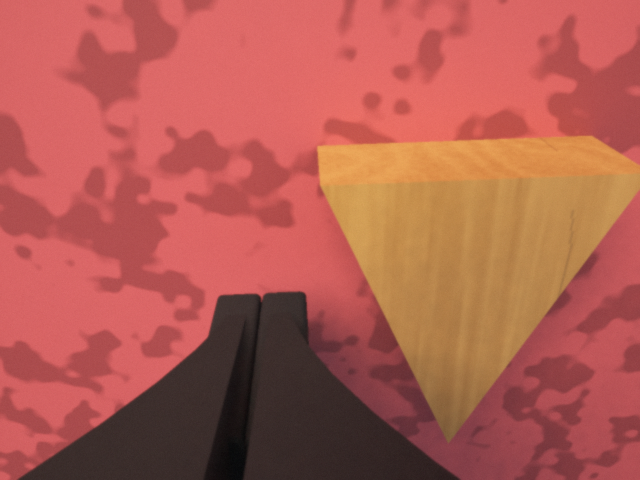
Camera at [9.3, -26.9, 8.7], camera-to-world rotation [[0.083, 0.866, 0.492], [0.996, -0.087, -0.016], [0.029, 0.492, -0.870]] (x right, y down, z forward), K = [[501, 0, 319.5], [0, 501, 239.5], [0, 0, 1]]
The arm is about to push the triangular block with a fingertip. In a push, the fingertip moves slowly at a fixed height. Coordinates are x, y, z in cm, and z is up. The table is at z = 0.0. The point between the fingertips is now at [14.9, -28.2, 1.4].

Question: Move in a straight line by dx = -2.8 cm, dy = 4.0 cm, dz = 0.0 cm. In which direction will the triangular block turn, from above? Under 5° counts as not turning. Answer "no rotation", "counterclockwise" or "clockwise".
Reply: clockwise

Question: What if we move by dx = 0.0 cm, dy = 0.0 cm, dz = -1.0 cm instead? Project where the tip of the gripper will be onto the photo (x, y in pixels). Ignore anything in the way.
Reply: [267, 286]
